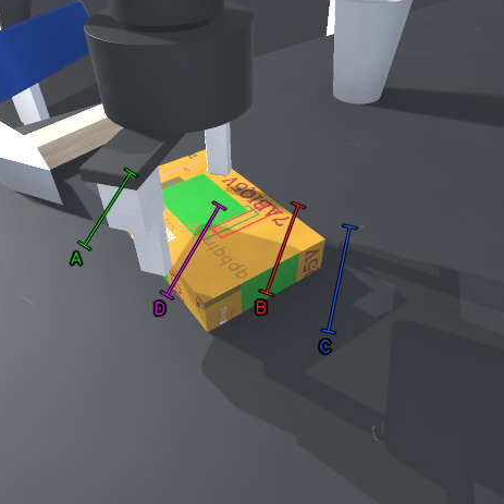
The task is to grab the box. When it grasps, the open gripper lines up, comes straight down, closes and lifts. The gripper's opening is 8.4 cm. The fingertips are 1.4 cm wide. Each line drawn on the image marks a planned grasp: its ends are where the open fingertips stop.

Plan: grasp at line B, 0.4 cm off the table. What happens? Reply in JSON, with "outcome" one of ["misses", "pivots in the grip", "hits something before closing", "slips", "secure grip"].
{"outcome": "hits something before closing"}
